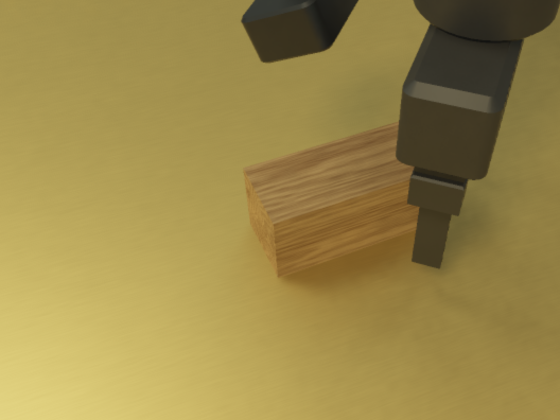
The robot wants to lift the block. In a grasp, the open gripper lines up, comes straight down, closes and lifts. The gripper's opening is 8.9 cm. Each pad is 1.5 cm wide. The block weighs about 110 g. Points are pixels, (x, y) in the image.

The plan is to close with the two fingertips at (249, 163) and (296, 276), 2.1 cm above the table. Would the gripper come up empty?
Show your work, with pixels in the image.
Way in: clear.
The fingers overlap it by 2.4 cm from their tips.
Width at the pads: 4.4 cm
Once gripped, the pads press on it head-on.
Weight: about 110 g
Center of mass: (342, 197), 4.3 cm horizontally from the middle of where it's gripped
The pads can hold that.
Answer: No.
